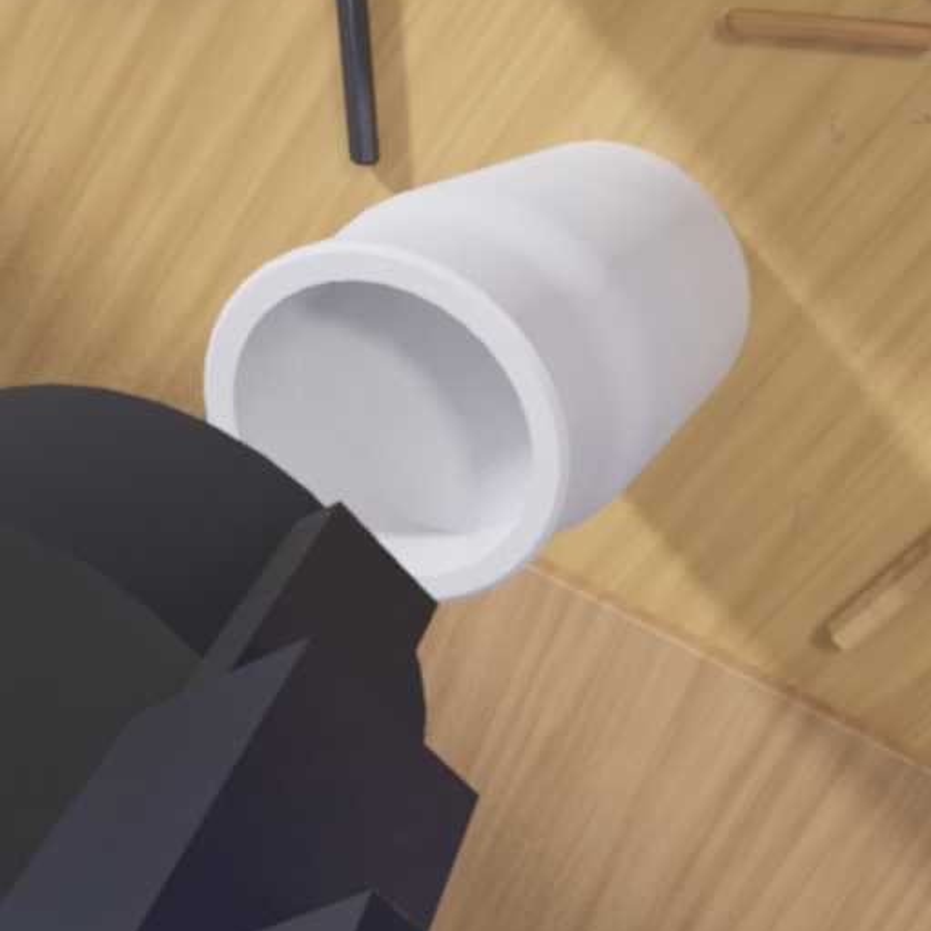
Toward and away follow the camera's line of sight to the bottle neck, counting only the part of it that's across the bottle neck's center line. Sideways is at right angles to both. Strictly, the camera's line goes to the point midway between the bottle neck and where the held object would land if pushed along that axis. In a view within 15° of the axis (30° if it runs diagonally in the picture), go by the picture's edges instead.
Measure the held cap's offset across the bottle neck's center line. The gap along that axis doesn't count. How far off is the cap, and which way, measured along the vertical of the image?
5.0 mm toward the bottom

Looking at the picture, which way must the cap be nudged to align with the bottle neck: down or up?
Up

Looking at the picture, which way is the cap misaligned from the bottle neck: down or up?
Down

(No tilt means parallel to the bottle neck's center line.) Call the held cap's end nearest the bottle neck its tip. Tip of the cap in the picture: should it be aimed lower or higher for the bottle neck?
lower

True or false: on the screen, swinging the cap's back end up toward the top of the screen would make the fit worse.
False

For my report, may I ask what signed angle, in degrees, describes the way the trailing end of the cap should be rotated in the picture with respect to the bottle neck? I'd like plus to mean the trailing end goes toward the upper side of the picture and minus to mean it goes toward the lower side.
+2°
